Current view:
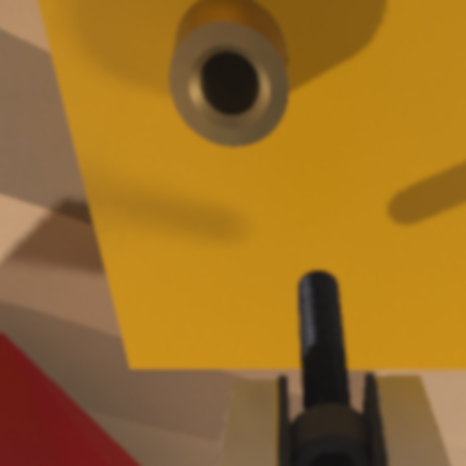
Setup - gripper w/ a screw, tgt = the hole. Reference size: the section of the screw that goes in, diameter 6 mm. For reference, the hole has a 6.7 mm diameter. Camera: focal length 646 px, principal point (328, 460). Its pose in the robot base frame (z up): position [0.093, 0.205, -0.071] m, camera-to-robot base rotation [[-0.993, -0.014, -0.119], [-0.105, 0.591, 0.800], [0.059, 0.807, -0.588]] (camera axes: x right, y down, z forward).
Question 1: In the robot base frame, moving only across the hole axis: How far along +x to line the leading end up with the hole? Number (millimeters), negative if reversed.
11.8
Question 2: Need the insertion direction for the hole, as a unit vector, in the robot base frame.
[0.00, 0.00, -1.00]
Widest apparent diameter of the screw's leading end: 41 px
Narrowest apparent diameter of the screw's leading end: 33 px
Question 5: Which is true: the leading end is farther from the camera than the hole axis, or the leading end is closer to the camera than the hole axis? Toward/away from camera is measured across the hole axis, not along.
Farther
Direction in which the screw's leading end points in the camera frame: [-0.06, -0.81, 0.59]
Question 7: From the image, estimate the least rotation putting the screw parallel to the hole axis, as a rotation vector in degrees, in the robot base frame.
[0, 0, 0]
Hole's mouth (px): (229, 88)
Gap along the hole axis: 1.3 mm
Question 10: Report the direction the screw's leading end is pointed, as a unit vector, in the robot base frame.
[0.00, 0.00, -1.00]
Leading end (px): (317, 285)
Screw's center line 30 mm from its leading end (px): (331, 458)
